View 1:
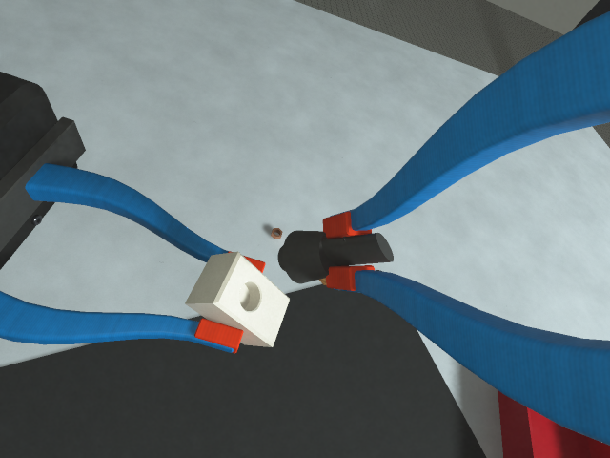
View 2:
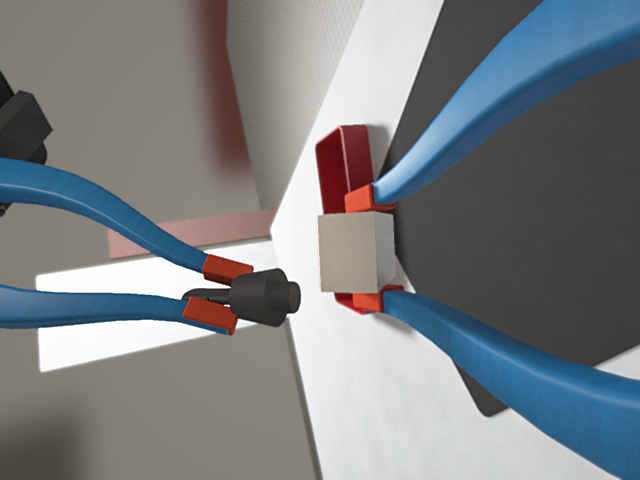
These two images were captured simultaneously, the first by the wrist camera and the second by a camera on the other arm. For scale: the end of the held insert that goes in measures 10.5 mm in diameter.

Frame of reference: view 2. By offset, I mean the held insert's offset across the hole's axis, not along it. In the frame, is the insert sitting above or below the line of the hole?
Below
